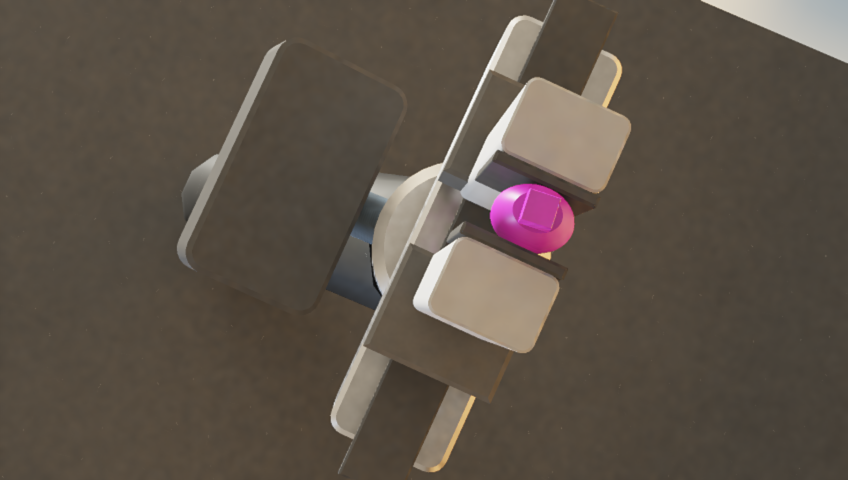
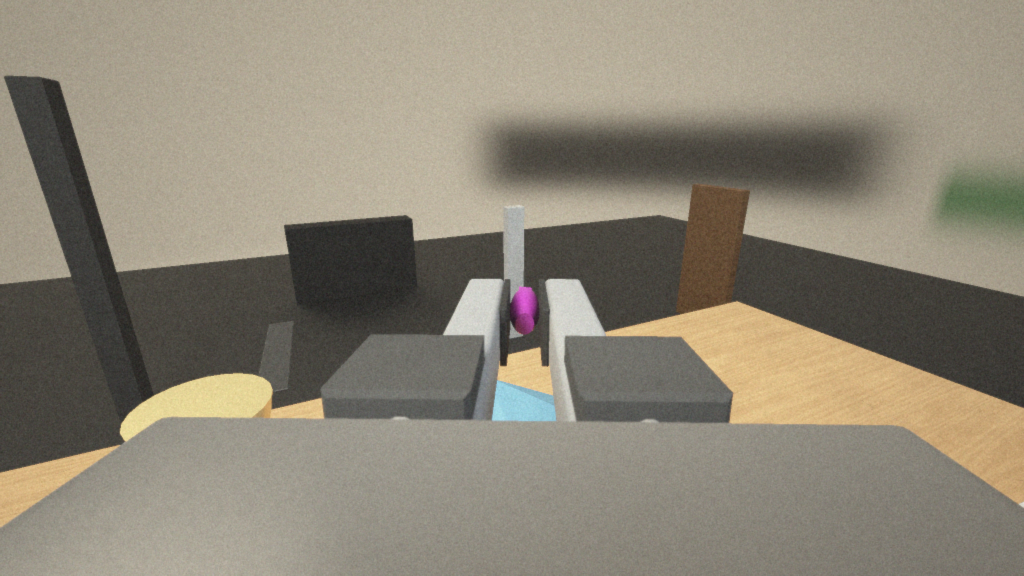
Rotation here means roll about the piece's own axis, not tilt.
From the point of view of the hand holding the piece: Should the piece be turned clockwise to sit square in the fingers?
no
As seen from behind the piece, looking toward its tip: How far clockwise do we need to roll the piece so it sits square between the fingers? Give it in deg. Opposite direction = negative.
-6
